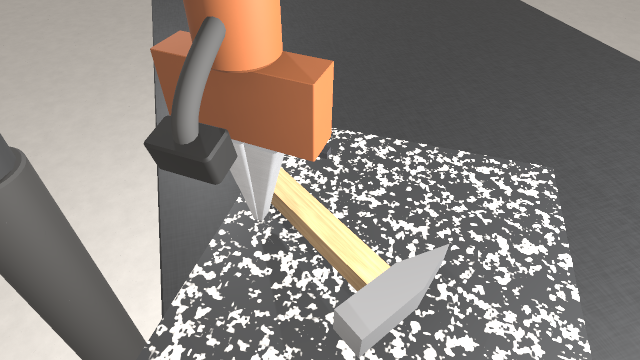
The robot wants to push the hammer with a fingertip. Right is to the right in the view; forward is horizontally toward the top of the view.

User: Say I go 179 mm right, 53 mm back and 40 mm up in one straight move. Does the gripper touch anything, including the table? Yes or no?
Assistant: Yes
